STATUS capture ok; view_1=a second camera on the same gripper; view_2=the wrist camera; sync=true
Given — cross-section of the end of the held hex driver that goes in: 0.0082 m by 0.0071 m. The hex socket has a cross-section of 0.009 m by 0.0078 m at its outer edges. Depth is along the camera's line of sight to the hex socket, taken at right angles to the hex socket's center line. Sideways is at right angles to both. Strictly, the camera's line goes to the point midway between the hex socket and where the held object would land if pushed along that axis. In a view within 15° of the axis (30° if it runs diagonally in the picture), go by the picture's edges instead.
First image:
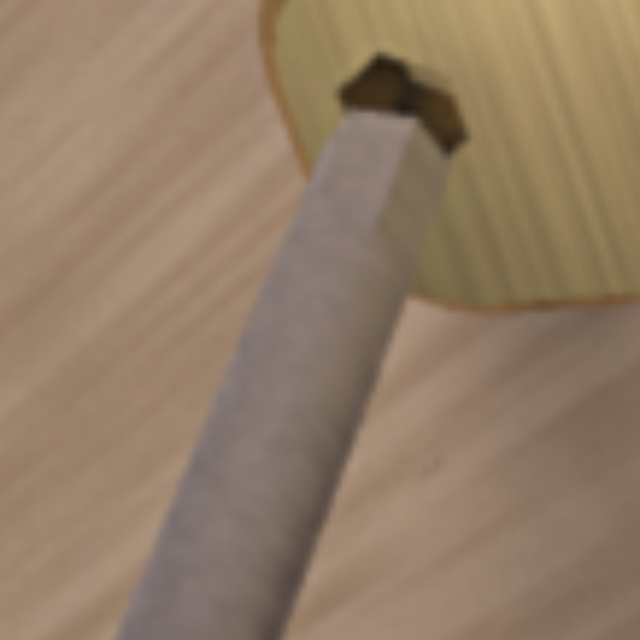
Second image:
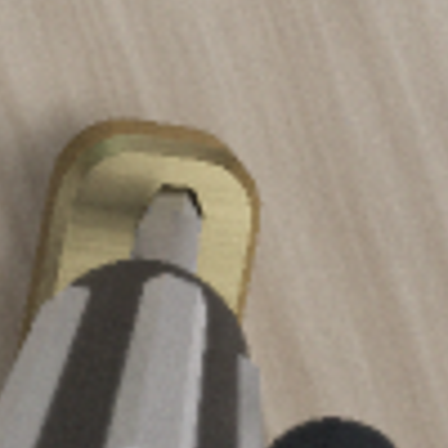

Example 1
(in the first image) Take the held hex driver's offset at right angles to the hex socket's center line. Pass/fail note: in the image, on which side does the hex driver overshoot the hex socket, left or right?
Right

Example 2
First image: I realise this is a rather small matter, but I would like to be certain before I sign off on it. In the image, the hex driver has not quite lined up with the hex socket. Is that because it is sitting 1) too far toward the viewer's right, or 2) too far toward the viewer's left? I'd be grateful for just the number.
1

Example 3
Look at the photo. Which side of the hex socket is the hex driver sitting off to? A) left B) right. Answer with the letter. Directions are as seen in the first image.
B

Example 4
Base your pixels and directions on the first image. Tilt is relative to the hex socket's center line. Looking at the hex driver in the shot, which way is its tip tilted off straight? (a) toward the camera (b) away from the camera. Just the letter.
a

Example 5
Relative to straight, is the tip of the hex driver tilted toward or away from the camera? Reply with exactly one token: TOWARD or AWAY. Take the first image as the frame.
TOWARD

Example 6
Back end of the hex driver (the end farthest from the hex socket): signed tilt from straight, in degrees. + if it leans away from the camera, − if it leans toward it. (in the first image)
10°

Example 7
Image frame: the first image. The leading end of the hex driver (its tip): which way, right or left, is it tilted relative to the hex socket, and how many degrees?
Left, 10°

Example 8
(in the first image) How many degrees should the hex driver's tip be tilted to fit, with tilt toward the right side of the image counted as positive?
10°

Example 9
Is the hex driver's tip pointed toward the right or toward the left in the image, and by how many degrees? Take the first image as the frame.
Toward the left, 10°

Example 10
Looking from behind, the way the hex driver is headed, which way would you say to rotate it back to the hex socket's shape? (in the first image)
Clockwise.

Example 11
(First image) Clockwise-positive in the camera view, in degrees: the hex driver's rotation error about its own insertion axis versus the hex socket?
-11°
